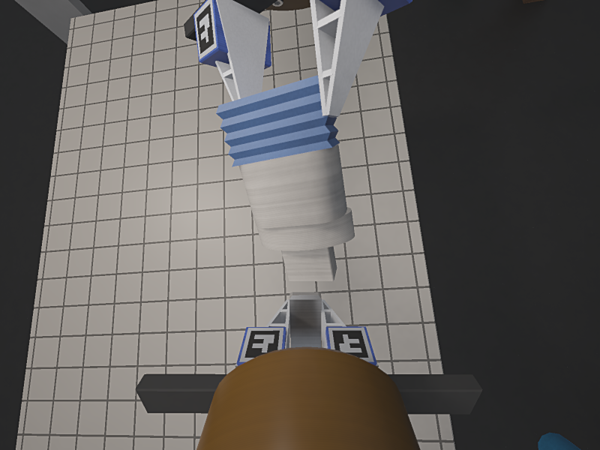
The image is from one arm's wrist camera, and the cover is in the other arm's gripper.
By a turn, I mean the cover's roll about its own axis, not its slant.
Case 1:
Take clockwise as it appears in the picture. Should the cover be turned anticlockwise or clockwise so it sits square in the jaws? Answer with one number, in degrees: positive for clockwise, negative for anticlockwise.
29
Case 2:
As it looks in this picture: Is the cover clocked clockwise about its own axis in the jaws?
No
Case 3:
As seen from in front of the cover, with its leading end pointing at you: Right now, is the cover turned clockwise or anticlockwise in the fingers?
Clockwise
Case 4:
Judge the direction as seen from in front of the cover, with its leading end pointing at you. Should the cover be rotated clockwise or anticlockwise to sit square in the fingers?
Anticlockwise
